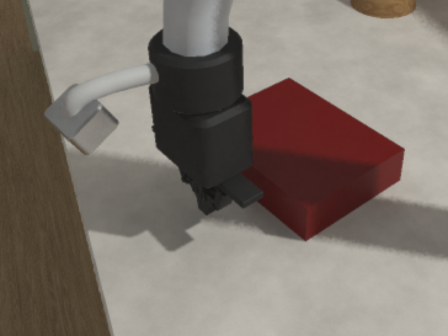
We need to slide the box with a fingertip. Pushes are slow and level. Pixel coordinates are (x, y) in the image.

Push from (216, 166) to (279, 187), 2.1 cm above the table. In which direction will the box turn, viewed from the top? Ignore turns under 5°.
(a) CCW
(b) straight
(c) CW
a
